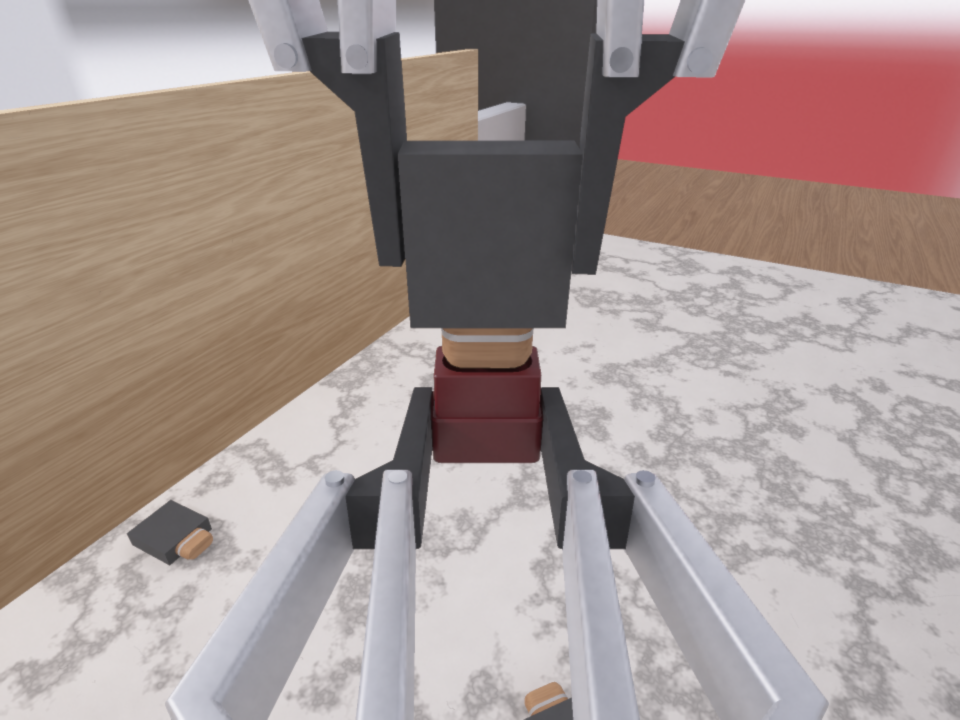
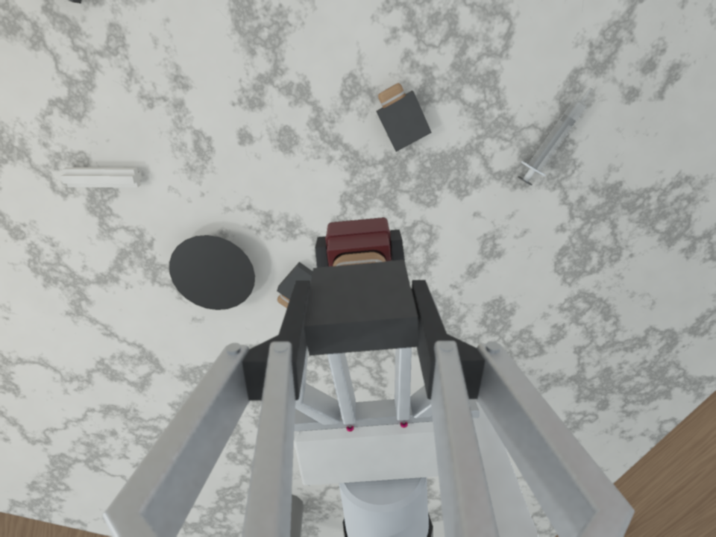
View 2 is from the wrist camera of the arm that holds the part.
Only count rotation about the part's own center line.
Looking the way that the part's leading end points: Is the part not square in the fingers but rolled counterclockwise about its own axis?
yes
